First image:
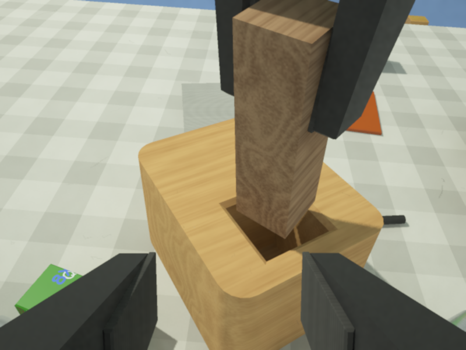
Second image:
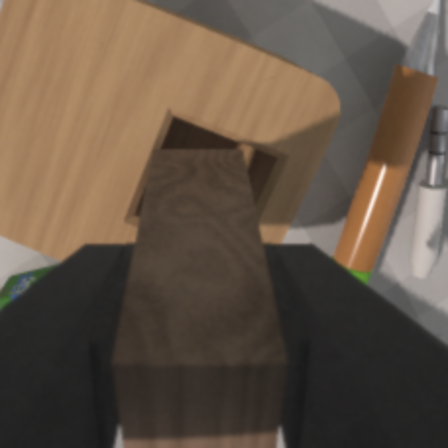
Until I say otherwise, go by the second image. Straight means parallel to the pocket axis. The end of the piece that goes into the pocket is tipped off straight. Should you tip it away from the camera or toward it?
away

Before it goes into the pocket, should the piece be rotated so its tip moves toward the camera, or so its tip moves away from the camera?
It should be rotated so its tip moves away from the camera.

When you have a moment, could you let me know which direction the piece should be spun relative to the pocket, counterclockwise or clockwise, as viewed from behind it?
Clockwise

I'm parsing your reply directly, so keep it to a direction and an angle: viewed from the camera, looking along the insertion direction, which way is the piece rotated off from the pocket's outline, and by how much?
counterclockwise 22°

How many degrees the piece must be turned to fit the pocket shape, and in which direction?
22° clockwise

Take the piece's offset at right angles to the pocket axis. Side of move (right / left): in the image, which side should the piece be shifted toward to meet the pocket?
Right

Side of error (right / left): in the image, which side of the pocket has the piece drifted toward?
Left

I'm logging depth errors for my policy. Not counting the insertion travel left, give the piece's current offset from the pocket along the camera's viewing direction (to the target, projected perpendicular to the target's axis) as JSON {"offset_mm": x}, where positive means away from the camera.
{"offset_mm": -1.3}

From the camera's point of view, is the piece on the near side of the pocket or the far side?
The near side.

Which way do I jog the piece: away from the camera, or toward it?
away
